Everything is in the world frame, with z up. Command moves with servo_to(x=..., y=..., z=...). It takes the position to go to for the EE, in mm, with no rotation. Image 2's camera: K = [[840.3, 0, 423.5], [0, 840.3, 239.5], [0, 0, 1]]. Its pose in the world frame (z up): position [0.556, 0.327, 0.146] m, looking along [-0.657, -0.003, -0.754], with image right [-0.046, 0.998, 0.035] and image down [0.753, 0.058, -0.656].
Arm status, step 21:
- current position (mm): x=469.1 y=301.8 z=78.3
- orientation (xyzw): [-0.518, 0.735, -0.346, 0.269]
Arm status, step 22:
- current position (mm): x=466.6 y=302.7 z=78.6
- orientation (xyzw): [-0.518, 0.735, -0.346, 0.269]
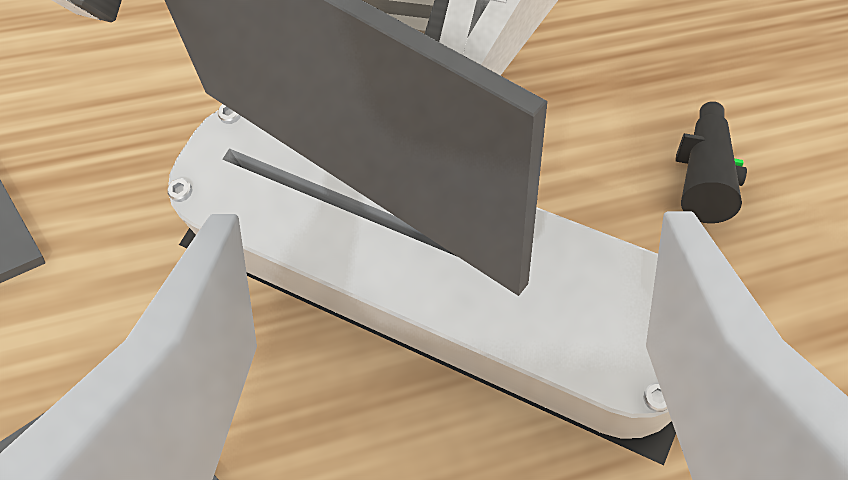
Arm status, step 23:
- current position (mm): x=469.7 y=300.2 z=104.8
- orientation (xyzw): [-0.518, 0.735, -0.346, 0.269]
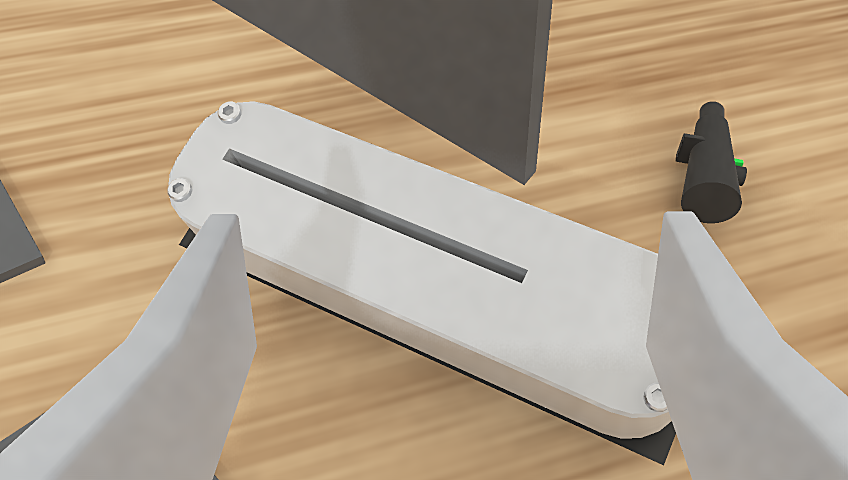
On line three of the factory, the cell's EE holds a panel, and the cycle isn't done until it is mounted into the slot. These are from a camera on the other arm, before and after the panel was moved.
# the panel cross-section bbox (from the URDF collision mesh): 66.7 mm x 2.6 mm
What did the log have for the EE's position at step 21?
x=469.1 y=301.8 z=78.3
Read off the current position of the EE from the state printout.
x=469.7 y=300.2 z=104.8
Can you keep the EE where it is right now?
servo_to(x=469.7, y=300.2, z=104.8)
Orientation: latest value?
[-0.518, 0.735, -0.346, 0.269]
